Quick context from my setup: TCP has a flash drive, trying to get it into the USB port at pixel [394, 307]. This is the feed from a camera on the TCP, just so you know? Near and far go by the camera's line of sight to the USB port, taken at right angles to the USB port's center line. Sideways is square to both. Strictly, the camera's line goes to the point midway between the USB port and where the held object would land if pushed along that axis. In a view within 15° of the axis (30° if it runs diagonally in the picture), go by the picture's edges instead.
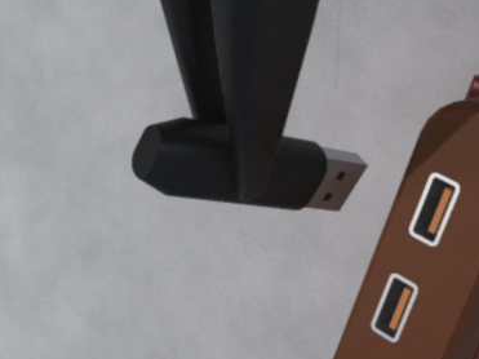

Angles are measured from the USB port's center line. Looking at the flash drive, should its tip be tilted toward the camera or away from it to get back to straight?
away
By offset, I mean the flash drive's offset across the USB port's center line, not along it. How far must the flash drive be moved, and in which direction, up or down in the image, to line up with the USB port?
27.1 mm down
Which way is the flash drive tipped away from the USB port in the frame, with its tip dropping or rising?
dropping
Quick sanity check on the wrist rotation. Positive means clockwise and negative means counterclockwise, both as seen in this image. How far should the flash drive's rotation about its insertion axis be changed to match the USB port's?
-11°
